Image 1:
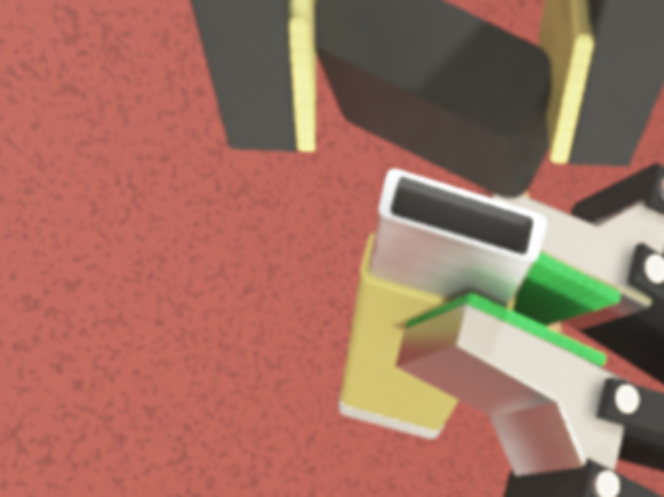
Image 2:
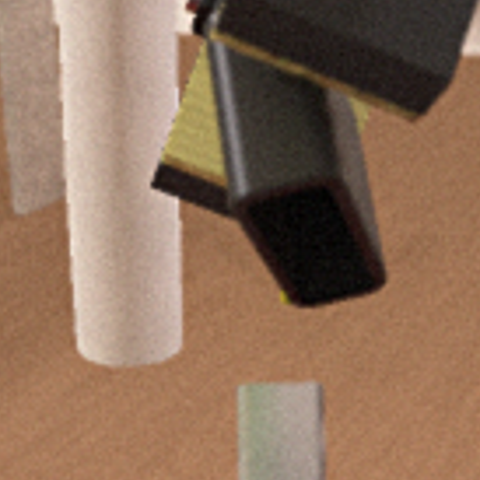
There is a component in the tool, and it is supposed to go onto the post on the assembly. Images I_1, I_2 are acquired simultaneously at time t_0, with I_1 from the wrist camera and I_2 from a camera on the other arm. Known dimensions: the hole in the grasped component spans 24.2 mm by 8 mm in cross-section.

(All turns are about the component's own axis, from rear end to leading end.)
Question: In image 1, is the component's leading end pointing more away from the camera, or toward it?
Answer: Away
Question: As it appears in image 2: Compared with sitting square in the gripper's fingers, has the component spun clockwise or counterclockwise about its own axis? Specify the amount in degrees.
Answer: Counterclockwise, 27.2 degrees
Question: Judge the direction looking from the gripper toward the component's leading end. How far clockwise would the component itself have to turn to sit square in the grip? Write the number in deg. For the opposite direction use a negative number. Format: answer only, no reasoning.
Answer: -27.2
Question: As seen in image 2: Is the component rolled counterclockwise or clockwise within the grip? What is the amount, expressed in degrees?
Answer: Counterclockwise, 27.2 degrees
